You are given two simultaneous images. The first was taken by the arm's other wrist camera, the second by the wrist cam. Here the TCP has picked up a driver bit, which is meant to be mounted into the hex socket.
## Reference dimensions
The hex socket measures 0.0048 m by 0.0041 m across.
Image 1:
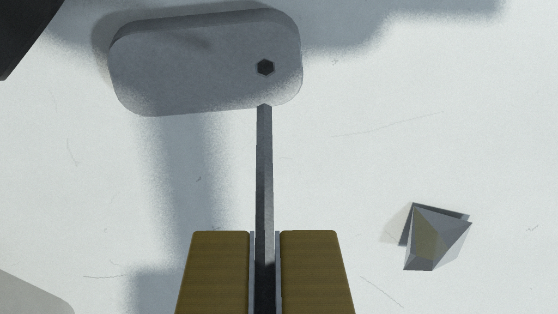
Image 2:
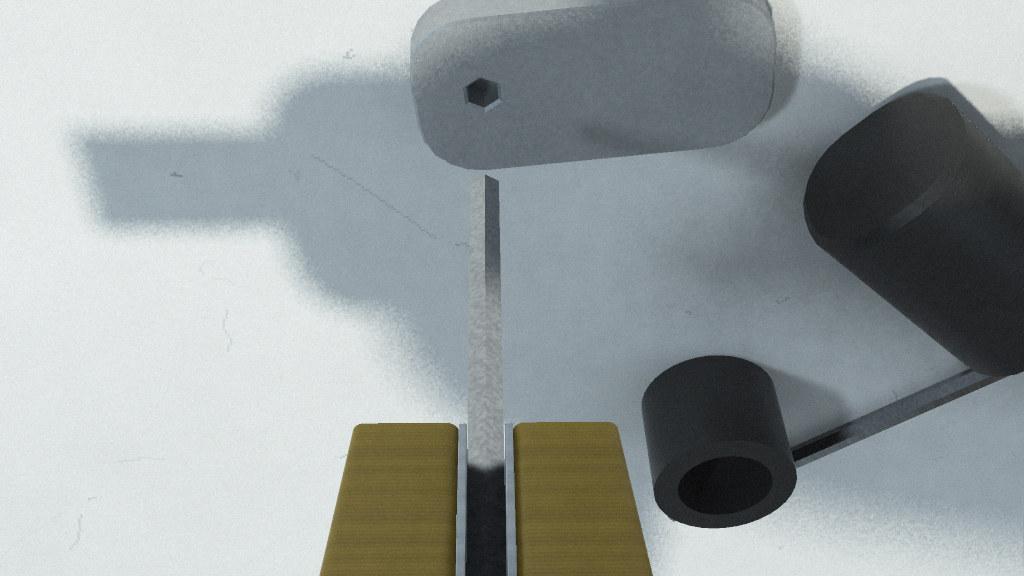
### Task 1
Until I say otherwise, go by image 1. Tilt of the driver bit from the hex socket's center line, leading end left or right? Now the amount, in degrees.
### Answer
Left, 0.9°

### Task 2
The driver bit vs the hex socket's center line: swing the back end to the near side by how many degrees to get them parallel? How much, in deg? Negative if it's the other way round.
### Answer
3.8

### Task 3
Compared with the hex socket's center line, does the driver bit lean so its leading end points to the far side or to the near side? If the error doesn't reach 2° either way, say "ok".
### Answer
Near side

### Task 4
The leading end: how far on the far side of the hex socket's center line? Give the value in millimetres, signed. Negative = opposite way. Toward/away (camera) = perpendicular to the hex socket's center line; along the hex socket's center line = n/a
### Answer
0.0
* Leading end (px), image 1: (264, 109)
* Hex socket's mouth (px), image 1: (265, 68)
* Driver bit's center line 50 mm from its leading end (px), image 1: (264, 281)
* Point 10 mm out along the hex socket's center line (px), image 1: (264, 88)
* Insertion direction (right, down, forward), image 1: [-0.01, -0.58, 0.81]
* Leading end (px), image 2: (484, 186)
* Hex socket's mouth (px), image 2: (482, 94)
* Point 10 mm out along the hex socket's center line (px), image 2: (483, 139)
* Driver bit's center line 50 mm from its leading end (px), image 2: (486, 501)
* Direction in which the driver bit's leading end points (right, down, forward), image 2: [-0.02, -0.63, 0.77]
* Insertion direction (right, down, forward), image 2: [-0.03, -0.68, 0.73]
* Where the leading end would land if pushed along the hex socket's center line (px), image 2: (482, 94)
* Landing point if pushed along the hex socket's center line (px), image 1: (265, 68)

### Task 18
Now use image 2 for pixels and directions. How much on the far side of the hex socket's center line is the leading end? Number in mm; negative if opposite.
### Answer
0.0
